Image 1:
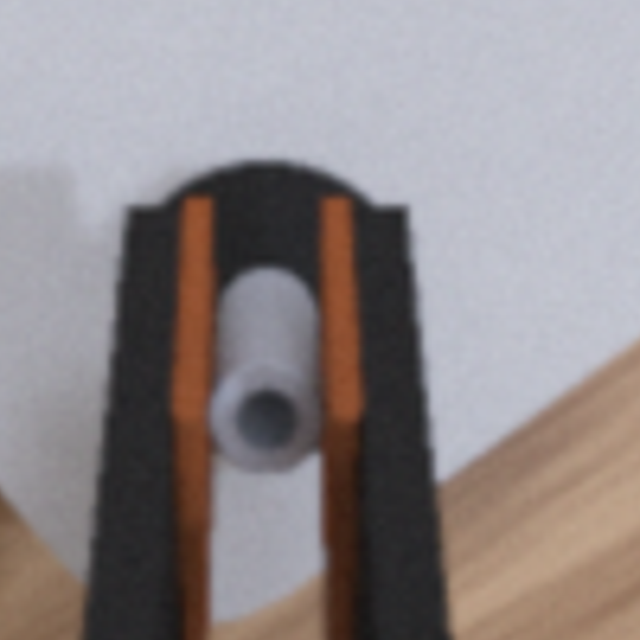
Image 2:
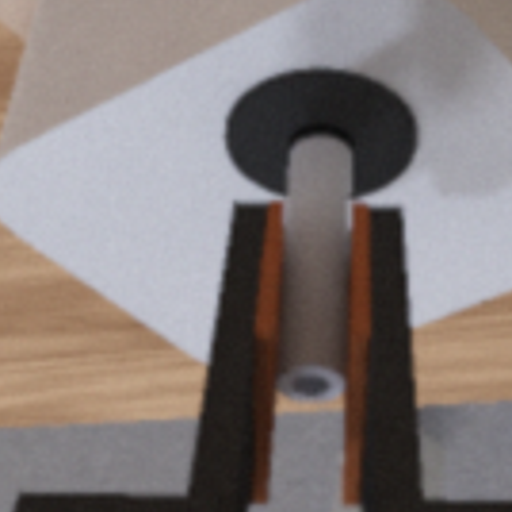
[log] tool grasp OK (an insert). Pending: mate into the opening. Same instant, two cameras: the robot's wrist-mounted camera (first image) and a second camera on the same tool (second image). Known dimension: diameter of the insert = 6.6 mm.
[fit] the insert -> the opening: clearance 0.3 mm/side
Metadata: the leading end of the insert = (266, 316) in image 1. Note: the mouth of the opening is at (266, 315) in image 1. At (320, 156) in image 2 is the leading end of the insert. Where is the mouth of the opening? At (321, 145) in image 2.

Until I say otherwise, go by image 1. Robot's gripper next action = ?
It's lined up and straight, so slide it straight in.
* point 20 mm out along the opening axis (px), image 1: (266, 386)
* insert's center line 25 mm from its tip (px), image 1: (266, 411)
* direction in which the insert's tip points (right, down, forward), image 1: [0.00, -0.23, 0.97]
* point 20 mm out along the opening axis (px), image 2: (314, 306)
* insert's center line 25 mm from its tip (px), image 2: (311, 367)
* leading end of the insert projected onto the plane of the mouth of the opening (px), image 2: (321, 146)
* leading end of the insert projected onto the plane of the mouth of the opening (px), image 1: (267, 312)
